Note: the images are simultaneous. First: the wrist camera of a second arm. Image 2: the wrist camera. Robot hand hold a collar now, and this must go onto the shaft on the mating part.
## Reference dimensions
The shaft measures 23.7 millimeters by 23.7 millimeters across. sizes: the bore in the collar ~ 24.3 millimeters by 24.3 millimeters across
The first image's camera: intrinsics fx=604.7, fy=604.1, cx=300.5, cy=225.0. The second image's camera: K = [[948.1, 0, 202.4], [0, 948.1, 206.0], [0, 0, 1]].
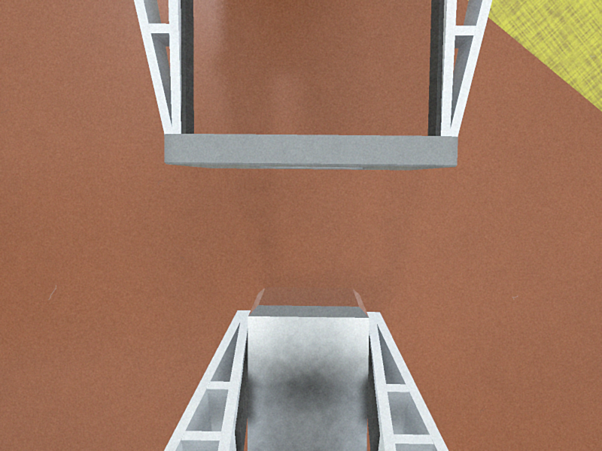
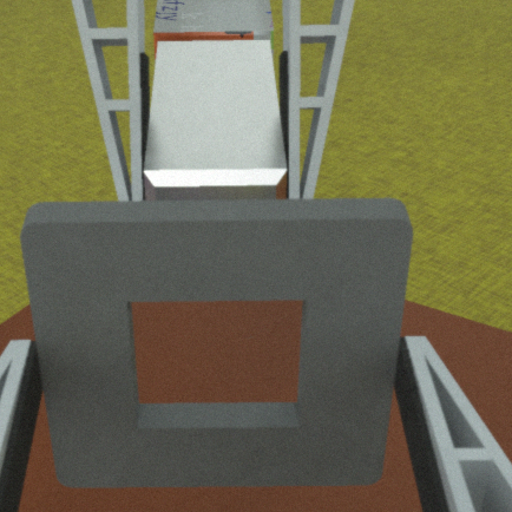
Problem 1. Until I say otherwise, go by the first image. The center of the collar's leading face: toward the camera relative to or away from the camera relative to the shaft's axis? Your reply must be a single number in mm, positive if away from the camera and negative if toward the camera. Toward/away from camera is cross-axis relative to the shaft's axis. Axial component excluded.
0.0
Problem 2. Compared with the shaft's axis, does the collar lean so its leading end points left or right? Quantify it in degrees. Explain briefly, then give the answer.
Leading end at (310, 167)
10 mm back along its center line: (310, 119)
If it were straight, that would be at (310, 119)
The difference has a component of 0.0 px left
At about 4.76 px/mm, that's 0.0 / 4.76 = 0.0 mm
Its tail end leans asin(0.0 / 10) = 0° that way
Final answer: 0 degrees
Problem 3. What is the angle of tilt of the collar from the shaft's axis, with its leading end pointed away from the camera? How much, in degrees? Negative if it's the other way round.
0
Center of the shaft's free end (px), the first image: (308, 296)
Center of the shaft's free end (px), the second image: (216, 234)
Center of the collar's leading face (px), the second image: (217, 343)
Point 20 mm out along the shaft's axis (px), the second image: (217, 310)
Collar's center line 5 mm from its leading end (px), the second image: (217, 366)
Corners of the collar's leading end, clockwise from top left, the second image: (24, 201), (408, 196), (376, 460), (62, 462)
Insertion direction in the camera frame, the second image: [0.00, -0.55, 0.83]
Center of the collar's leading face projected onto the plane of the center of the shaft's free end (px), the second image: (216, 234)
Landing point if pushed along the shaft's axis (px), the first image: (308, 296)
